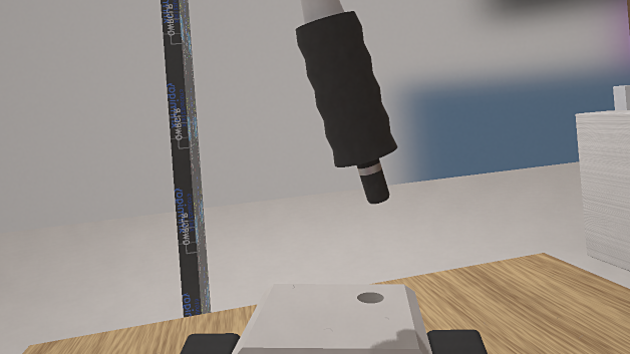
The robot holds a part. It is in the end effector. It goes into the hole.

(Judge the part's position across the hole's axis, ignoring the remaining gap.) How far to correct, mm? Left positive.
1.7 mm
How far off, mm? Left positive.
-1.7 mm
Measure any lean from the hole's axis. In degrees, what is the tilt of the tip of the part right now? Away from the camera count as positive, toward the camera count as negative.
+6°
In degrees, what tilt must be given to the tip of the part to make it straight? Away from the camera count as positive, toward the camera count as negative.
-6°
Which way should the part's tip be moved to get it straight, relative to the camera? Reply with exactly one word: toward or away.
toward
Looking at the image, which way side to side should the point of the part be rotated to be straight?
Left
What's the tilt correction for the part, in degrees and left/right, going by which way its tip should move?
16° left
